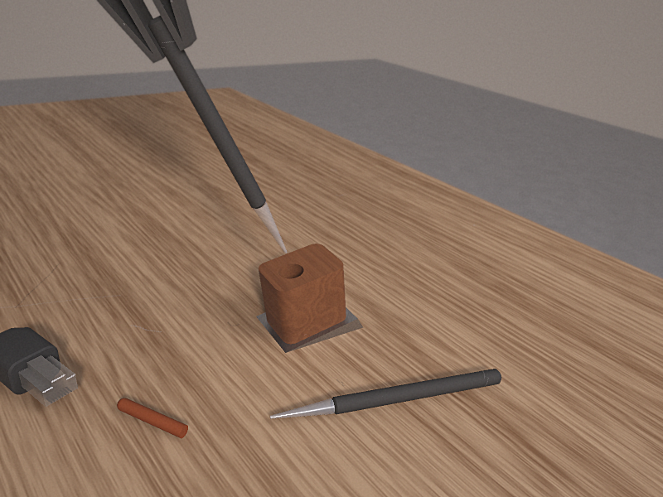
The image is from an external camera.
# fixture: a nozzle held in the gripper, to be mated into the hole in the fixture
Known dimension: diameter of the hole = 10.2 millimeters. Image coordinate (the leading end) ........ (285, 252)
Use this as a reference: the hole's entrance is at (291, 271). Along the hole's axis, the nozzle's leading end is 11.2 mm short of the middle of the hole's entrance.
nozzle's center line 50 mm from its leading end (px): (223, 139)
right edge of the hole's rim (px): (303, 269)
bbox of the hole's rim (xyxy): [278, 263, 303, 278]
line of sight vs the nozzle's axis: 61°
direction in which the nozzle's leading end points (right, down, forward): [0.38, 0.77, 0.51]
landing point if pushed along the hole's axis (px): (288, 275)
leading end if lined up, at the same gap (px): (288, 248)
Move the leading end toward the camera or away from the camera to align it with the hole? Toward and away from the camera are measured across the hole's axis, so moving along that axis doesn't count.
away
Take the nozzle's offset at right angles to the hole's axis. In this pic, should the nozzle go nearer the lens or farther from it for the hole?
Farther
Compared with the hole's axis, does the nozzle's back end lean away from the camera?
yes
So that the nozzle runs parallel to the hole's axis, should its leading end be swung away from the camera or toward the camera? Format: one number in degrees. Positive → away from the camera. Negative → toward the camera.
3
